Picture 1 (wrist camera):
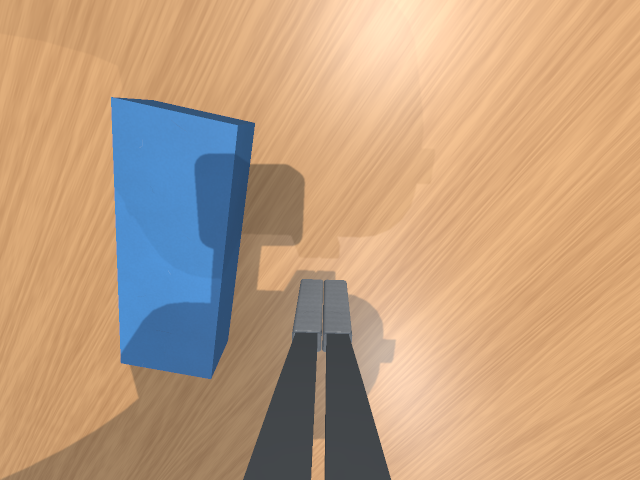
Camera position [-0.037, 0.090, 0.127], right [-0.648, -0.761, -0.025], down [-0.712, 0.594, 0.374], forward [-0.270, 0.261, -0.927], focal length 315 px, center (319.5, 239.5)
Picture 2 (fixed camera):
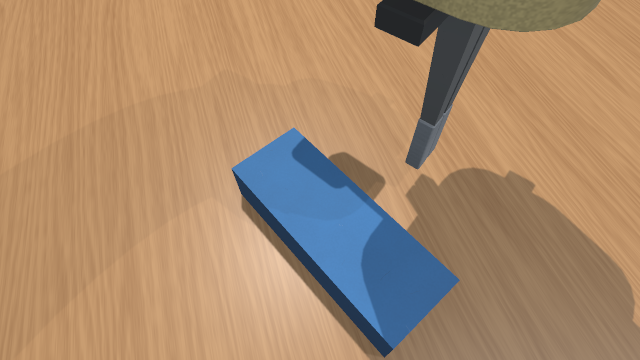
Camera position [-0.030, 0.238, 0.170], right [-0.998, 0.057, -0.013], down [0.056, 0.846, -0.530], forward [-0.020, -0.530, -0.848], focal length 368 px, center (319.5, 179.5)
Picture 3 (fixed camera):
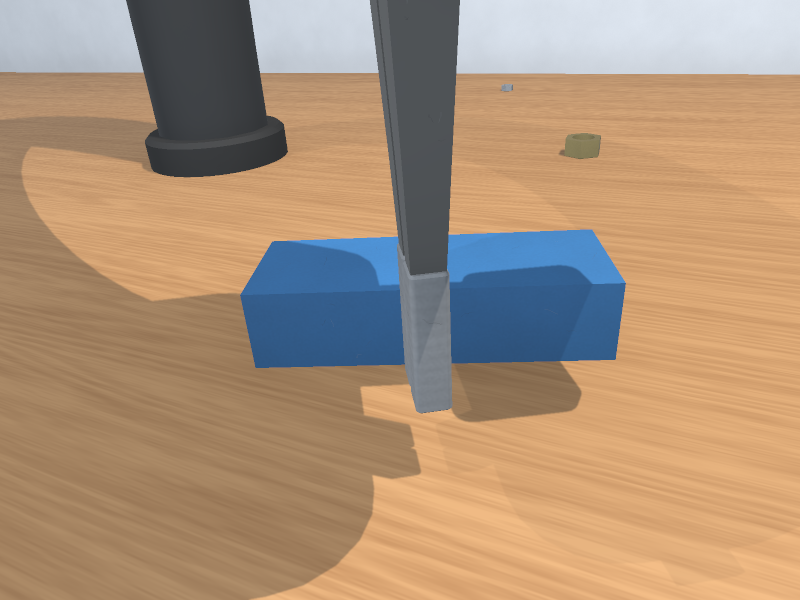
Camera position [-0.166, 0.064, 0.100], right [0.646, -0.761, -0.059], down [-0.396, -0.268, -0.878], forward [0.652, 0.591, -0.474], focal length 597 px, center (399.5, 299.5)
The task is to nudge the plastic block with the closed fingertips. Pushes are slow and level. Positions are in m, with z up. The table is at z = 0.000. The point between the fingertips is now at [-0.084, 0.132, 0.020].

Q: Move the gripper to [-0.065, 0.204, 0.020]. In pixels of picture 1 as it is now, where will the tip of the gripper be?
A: [168, 350]

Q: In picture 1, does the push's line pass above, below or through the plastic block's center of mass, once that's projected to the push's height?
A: Below it

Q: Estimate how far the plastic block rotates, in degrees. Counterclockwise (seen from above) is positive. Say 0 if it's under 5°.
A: -24

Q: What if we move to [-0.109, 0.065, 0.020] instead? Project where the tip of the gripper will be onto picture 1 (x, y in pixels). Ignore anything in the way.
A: [514, 228]
